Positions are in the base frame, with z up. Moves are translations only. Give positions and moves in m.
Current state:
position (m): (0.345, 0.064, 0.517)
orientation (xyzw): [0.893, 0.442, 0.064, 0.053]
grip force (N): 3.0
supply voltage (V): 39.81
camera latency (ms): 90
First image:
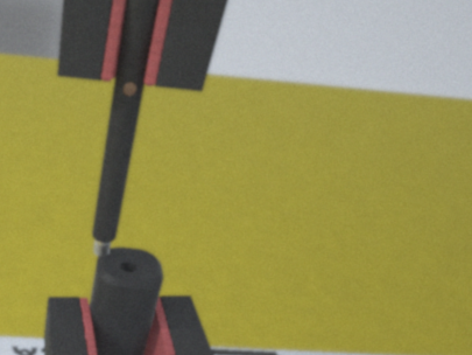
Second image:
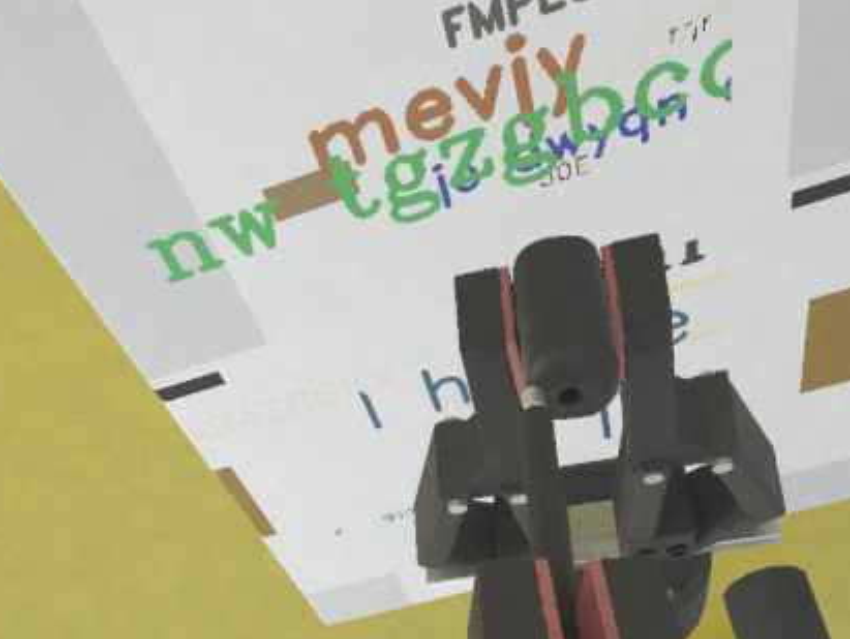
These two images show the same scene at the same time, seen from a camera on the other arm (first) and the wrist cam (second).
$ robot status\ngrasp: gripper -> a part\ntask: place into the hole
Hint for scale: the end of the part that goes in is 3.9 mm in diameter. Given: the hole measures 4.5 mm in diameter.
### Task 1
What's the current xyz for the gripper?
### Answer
(0.345, 0.064, 0.517)

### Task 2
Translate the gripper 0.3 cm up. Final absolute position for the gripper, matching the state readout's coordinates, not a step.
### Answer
(0.345, 0.064, 0.520)
